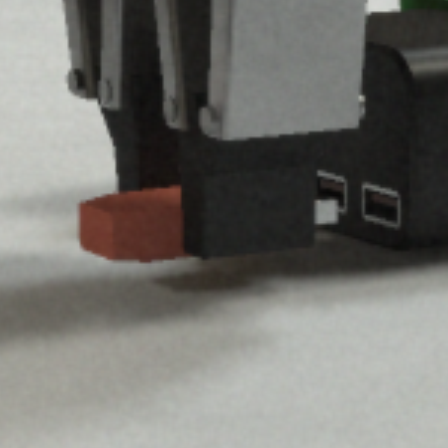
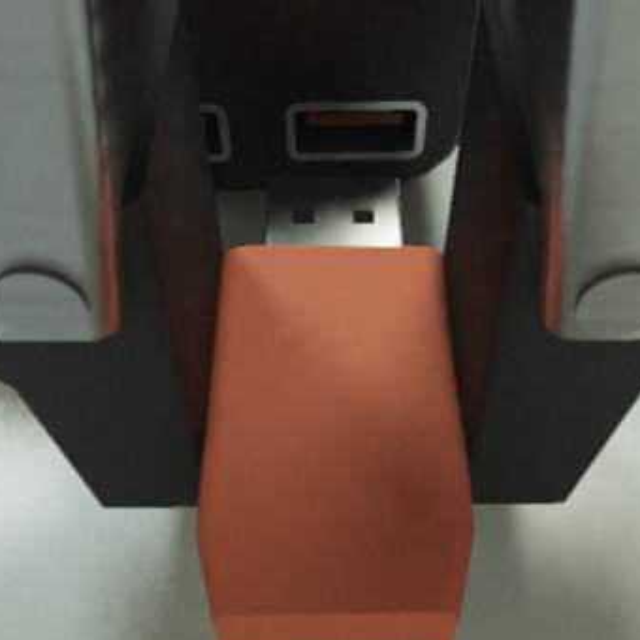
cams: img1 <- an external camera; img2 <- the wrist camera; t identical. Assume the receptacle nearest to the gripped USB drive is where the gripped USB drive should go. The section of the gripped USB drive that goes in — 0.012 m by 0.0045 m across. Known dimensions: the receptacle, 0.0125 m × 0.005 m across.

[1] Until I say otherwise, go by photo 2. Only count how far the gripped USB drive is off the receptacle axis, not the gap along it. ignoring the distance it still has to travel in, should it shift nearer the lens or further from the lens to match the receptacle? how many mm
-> further from the lens, 1 mm
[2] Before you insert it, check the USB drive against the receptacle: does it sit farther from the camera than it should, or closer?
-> Closer
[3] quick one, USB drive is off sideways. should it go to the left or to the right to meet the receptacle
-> to the right
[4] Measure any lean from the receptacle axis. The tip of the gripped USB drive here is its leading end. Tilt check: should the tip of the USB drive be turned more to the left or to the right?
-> left
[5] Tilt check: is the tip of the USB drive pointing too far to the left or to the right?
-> right
